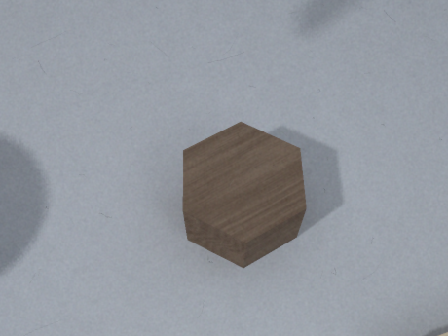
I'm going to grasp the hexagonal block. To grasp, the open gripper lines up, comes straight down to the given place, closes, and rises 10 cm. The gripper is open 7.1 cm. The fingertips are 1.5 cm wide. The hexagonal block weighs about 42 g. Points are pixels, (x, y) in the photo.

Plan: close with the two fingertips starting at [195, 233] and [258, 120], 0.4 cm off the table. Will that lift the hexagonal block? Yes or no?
No
